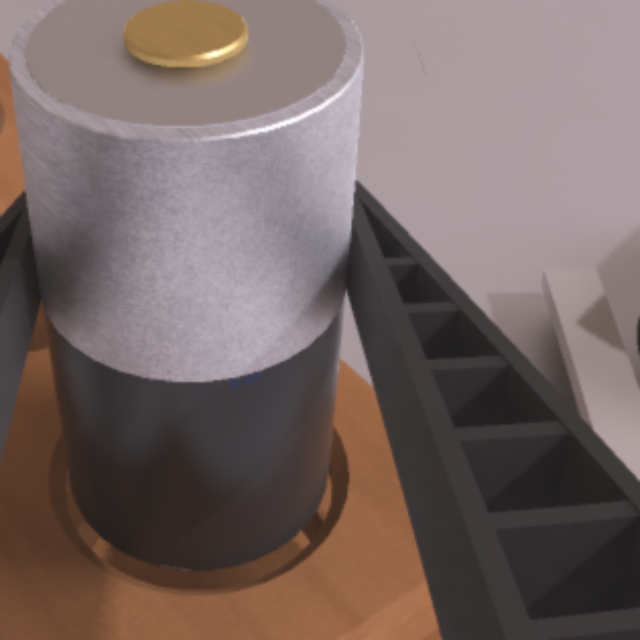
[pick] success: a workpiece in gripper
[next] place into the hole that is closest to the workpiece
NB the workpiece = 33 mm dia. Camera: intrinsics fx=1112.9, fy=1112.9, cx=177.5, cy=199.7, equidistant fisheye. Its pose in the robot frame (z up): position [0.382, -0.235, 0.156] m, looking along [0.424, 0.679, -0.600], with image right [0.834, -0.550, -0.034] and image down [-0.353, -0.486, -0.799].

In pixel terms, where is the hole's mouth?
[198, 469]
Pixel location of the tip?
[198, 466]
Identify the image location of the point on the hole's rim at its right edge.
[332, 463]
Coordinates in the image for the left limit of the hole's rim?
[64, 472]
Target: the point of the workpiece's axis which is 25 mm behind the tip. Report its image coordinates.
[194, 324]
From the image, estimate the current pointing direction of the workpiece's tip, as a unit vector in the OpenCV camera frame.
[0.03, 0.80, 0.60]
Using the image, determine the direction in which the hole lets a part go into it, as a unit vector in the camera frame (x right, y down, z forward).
[0.03, 0.80, 0.60]
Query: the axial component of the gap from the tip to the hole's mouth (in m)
0.002
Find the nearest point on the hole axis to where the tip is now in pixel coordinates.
[198, 462]
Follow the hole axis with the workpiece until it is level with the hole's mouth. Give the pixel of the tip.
[199, 473]
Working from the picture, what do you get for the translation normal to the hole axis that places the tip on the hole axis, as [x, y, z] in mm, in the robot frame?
[0.3, 0.6, 0.0]
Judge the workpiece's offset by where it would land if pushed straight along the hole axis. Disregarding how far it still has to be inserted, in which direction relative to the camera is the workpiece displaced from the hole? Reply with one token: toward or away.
toward
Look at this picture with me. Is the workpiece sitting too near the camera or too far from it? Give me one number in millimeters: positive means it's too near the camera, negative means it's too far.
+1 mm
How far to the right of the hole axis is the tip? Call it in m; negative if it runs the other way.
0.000
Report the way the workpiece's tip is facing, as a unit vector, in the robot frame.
[0.00, 0.00, -1.00]
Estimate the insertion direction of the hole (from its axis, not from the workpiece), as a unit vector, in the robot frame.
[0.00, 0.00, -1.00]
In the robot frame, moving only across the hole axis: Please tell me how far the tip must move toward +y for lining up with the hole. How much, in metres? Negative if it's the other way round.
0.001
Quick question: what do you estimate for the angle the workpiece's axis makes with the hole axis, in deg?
0
